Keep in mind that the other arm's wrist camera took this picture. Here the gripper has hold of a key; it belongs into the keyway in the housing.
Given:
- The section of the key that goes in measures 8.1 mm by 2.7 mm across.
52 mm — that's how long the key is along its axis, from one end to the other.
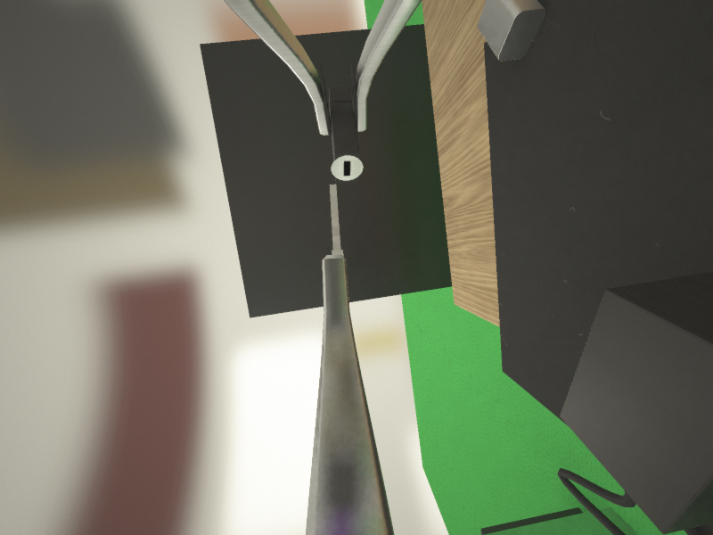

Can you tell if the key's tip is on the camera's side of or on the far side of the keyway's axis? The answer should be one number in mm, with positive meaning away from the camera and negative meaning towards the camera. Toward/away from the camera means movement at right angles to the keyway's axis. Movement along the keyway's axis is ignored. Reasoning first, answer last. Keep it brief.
Tip at x=332, y=186, keyway at x=347, y=168
Gap along the axis ≈ 10.4 mm
Pushed straight in, it lands at x=331, y=168
Its miss has a component of 1.8 px towards the camera
Scale that way ≈ 1.79 px/mm
Offset = 1.8 / 1.79 = 1.0 mm
=> -1.0
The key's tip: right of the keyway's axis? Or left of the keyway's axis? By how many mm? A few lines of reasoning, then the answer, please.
Tip at x=332, y=186, keyway at x=347, y=168
Gap along the axis ≈ 10.4 mm
Pushed straight in, it lands at x=331, y=168
Its miss has a component of 15.7 px left
Scale that way ≈ 2.29 px/mm
Offset = 15.7 / 2.29 = 6.9 mm
=> Left, 6.9 mm
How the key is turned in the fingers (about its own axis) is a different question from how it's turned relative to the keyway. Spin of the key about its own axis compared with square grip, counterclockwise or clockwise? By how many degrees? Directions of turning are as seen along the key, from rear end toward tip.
0°
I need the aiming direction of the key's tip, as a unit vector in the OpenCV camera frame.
[-0.09, -0.89, 0.44]
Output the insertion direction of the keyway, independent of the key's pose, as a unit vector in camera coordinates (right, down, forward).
[-0.10, -0.89, 0.44]
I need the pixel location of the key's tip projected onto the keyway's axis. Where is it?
x=349, y=186
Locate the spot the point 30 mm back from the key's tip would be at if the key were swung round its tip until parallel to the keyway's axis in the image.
x=337, y=248
